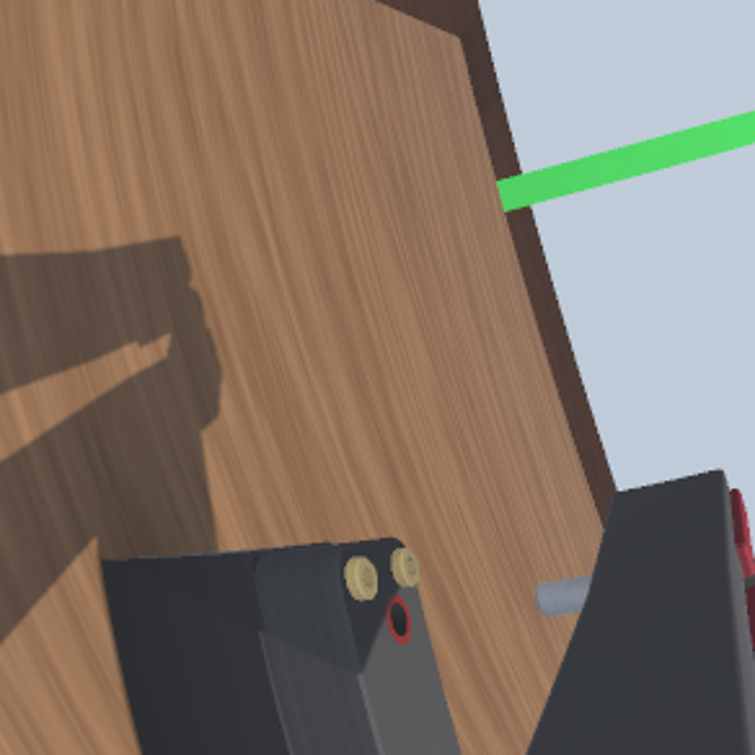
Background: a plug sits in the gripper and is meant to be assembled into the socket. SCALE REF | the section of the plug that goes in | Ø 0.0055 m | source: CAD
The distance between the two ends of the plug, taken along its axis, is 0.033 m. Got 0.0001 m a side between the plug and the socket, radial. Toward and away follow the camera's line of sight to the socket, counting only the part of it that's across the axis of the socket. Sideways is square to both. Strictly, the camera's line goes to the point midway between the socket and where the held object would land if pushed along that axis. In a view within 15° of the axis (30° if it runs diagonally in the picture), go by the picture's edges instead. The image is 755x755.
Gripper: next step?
It's lined up and straight, so guide it straight in.
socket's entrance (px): (399, 619)
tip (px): (539, 600)
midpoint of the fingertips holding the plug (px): (692, 561)
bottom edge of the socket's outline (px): (402, 636)
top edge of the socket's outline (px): (395, 602)
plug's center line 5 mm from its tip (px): (570, 595)

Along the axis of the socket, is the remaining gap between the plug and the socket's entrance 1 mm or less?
no
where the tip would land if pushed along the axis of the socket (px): (399, 619)
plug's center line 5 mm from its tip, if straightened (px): (570, 595)
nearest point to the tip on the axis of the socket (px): (539, 601)
